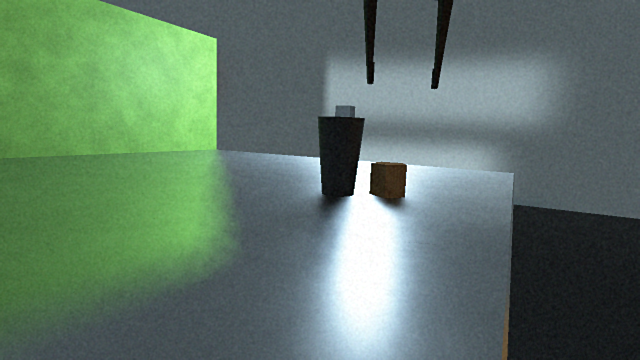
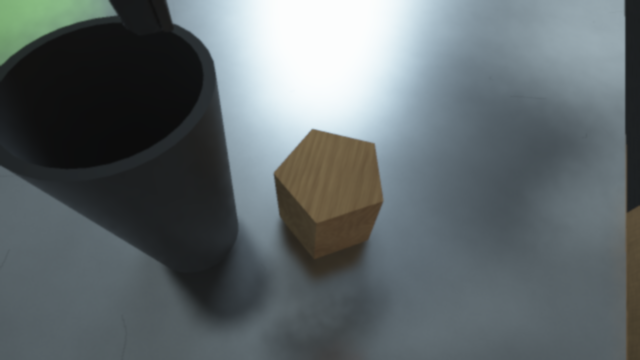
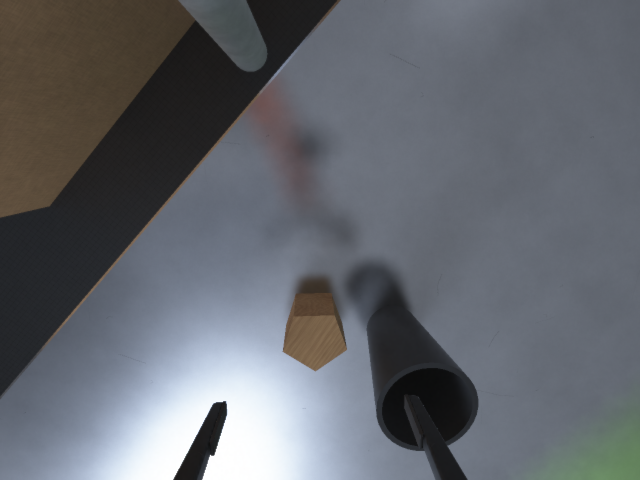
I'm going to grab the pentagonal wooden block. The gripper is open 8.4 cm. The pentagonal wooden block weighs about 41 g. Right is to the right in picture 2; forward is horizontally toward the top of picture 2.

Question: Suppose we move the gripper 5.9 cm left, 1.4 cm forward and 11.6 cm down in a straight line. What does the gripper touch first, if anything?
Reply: The cup
